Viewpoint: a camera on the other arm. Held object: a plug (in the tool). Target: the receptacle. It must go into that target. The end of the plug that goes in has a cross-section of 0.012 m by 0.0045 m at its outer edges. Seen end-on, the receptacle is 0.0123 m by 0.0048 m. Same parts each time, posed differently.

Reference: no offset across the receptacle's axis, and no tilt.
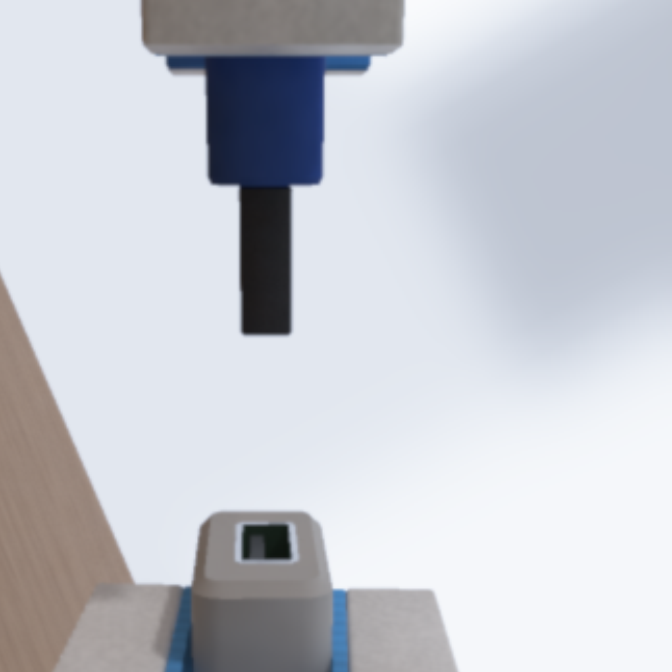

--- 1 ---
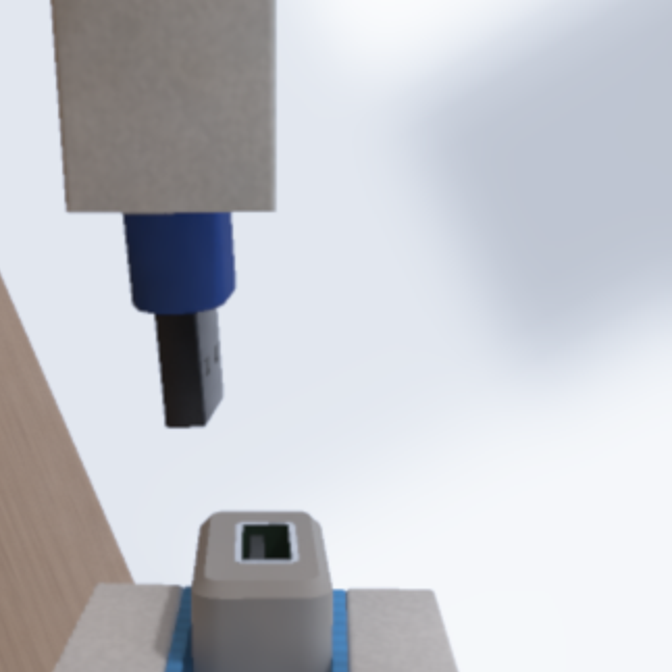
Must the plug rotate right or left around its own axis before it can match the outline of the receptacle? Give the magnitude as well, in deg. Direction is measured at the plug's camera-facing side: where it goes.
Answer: right, 8°
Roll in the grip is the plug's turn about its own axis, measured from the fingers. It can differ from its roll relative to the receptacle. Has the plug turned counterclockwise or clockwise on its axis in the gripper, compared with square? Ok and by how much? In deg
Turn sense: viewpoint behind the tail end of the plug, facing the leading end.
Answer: clockwise, 8°
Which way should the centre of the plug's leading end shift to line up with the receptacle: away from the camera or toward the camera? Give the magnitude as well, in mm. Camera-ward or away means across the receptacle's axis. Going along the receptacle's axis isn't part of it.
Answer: toward, 20 mm
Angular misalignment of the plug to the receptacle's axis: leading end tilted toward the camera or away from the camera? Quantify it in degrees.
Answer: away, 4°
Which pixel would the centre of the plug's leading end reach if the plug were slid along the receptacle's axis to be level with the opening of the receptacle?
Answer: (197, 491)

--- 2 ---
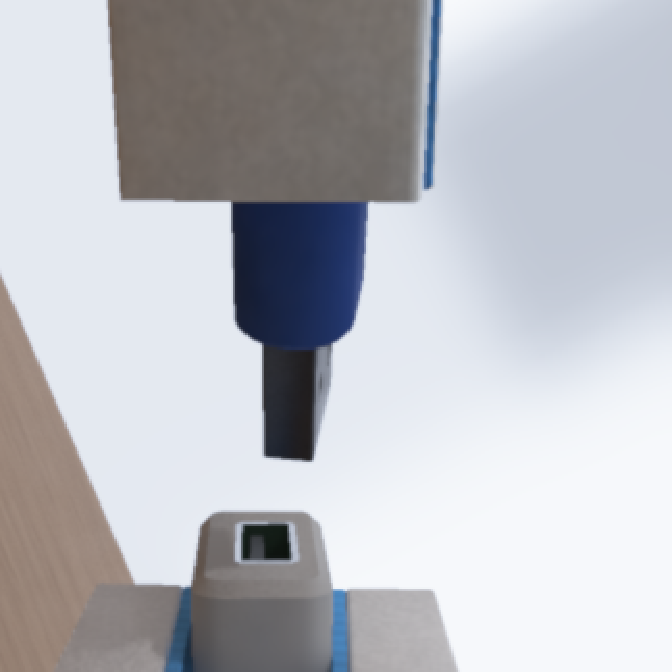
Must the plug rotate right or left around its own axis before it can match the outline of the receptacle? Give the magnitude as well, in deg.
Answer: right, 10°
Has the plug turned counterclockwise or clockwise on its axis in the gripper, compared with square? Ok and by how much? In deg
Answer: 0°
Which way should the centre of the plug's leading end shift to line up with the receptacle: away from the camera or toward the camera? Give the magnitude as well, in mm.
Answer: away, 4 mm
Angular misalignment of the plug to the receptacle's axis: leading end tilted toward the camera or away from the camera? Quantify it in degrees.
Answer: away, 25°
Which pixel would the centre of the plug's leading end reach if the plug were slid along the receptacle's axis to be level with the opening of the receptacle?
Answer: (297, 556)

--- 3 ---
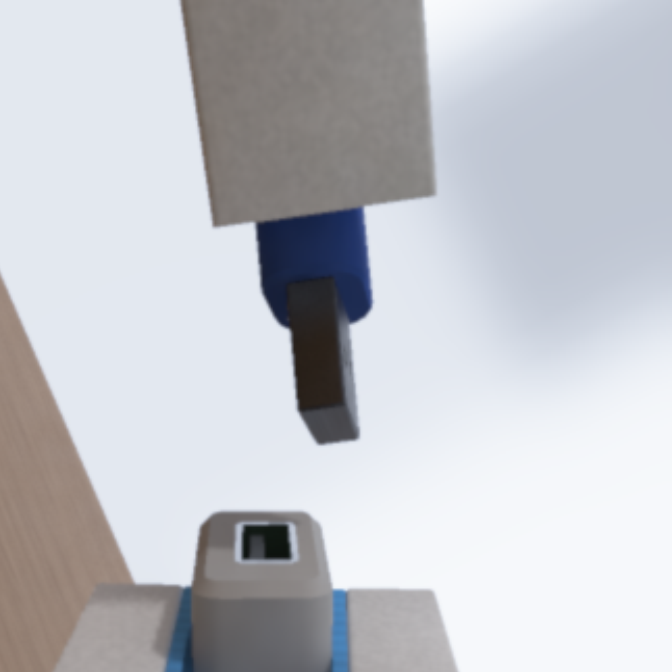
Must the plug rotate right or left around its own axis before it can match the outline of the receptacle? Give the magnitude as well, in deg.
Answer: right, 10°
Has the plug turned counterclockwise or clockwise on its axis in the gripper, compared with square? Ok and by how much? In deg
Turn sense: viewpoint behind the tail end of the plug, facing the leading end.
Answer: clockwise, 9°
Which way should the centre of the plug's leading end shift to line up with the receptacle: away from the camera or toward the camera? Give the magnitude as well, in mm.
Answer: 0 mm
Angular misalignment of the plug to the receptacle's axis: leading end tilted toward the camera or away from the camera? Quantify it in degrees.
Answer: toward, 28°
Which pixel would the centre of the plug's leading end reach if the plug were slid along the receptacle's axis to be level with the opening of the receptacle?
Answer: (328, 543)

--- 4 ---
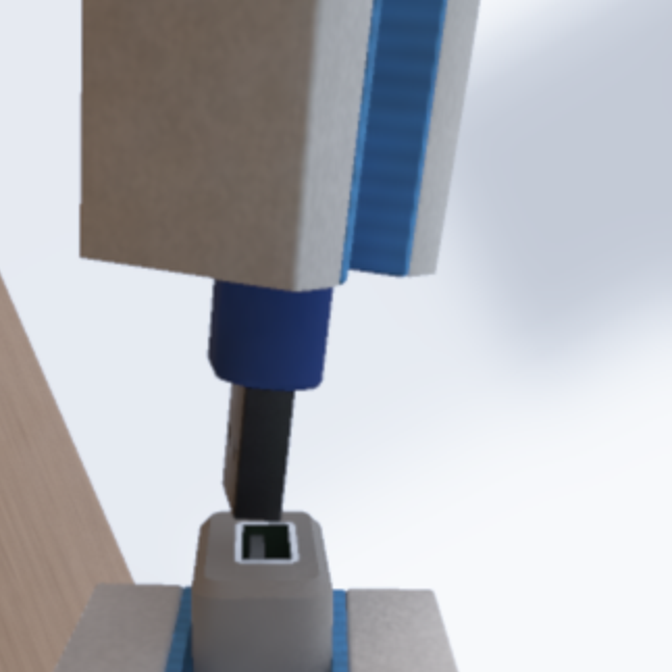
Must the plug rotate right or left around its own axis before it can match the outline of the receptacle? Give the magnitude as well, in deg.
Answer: left, 6°
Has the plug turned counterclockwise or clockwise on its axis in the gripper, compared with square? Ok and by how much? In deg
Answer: counterclockwise, 31°
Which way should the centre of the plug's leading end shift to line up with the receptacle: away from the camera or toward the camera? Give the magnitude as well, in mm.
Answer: away, 3 mm
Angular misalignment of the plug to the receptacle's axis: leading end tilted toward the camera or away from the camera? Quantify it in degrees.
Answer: 0°
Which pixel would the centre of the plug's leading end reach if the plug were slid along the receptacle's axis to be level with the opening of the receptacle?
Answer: (250, 550)

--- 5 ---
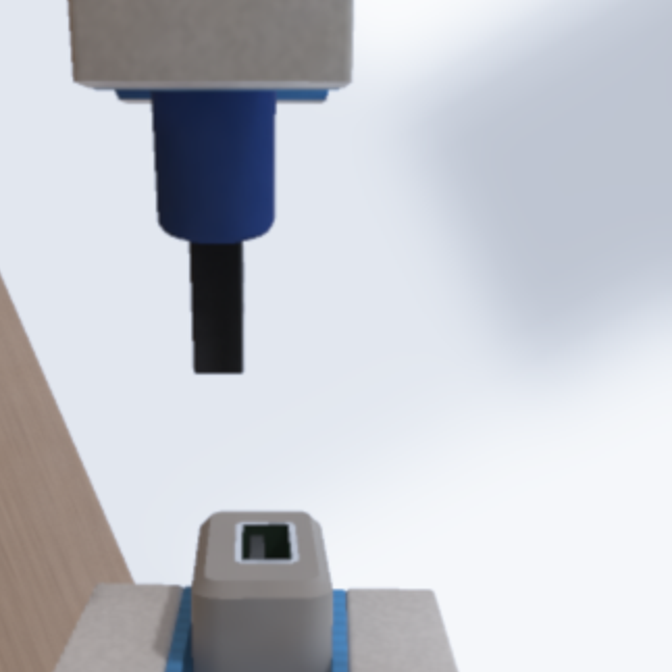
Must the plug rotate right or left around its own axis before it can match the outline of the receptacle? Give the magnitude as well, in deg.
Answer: 0°
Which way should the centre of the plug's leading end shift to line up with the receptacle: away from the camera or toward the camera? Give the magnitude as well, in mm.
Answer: 0 mm
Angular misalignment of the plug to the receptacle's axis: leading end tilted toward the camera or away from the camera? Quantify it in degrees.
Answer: away, 16°
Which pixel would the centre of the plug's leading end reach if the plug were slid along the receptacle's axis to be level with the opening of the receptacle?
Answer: (223, 541)

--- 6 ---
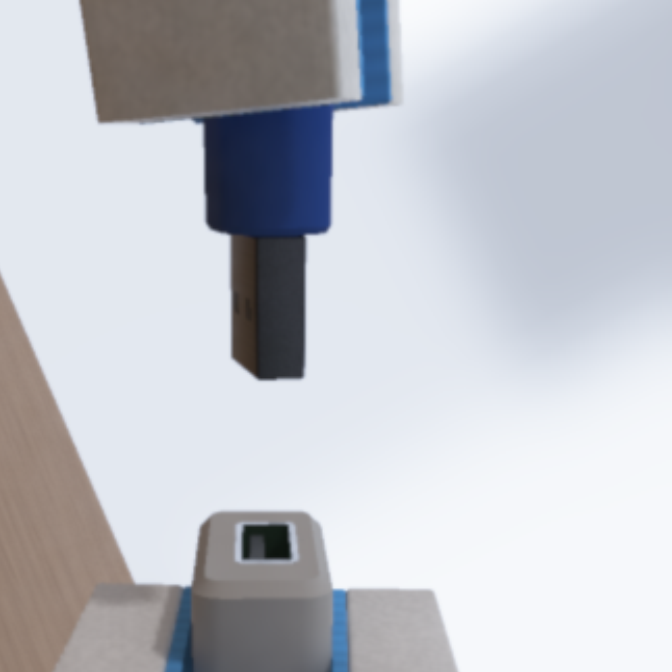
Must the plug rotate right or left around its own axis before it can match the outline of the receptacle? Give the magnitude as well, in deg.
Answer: left, 12°
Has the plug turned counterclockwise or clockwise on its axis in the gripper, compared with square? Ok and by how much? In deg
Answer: counterclockwise, 25°
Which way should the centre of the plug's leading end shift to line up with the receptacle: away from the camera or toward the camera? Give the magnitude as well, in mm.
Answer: 0 mm
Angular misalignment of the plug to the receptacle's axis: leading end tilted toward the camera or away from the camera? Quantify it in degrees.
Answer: 0°
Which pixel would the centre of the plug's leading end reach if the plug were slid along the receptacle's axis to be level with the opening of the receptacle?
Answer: (267, 541)

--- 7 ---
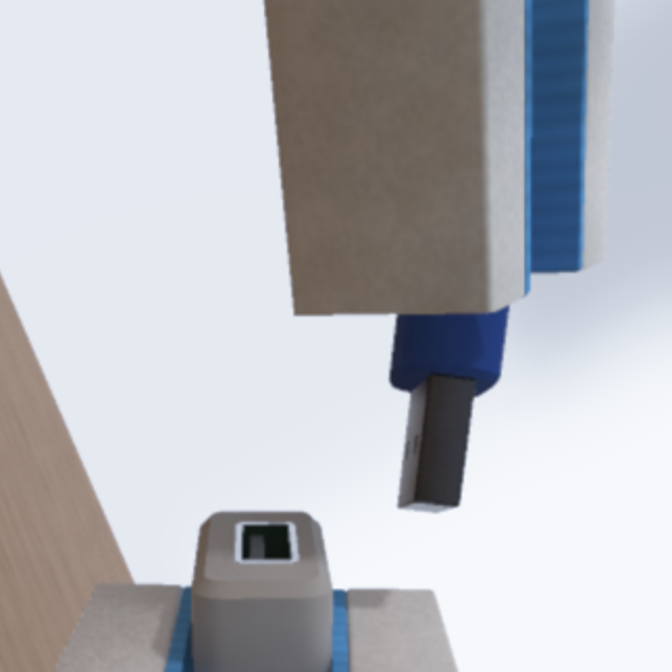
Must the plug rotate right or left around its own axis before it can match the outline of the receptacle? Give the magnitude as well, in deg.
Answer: 0°
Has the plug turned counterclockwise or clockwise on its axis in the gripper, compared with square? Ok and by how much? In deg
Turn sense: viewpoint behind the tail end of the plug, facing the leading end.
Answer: counterclockwise, 29°
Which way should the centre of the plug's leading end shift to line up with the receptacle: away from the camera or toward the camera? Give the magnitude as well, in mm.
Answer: toward, 3 mm
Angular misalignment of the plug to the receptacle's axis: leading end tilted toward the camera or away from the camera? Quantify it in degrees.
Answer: toward, 19°
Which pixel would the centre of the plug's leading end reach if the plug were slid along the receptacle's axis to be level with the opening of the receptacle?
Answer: (425, 536)
